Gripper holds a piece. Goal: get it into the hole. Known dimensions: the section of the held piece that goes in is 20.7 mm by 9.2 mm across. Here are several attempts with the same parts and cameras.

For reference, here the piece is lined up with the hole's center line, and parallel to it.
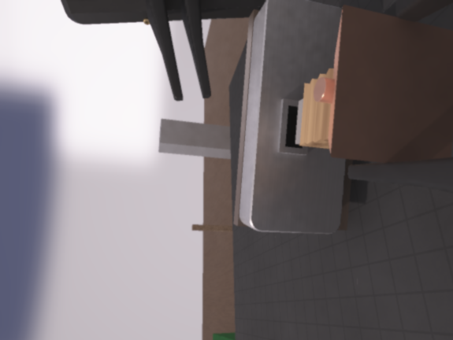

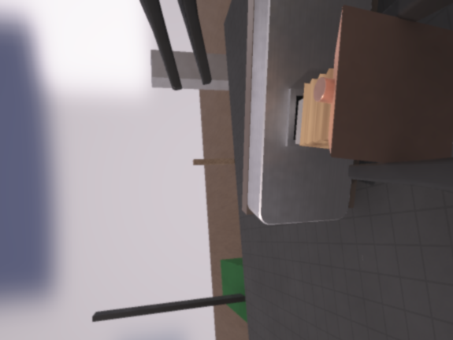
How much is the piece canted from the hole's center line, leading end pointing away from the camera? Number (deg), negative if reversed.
1
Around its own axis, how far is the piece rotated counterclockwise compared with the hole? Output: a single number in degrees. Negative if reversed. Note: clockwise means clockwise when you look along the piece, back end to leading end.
-6
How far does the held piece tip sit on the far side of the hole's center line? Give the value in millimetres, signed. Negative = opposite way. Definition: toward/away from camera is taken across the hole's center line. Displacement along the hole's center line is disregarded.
-0.1
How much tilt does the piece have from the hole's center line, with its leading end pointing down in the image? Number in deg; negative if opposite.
11
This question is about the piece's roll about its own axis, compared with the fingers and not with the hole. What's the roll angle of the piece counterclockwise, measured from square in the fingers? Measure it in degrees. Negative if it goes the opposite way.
0
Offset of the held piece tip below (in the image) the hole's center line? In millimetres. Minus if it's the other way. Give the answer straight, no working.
2.5
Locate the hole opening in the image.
(304, 118)
